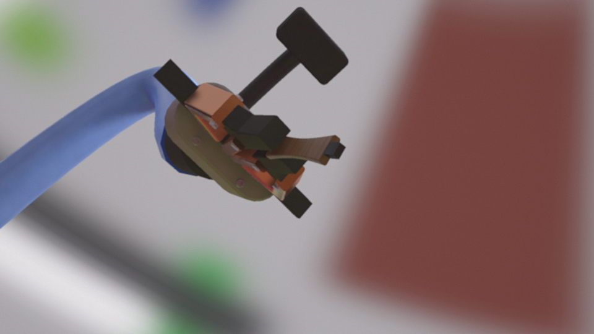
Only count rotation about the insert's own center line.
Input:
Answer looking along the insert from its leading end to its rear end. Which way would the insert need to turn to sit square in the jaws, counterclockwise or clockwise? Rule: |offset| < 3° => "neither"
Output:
clockwise
